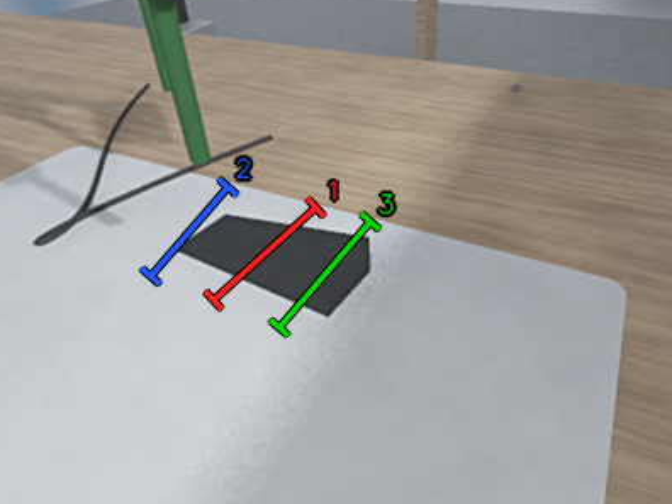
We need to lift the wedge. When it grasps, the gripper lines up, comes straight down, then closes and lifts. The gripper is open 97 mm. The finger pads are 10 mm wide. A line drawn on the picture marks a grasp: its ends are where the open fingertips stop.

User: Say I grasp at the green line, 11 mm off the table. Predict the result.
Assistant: It's held firmly, and lifts cleanly.
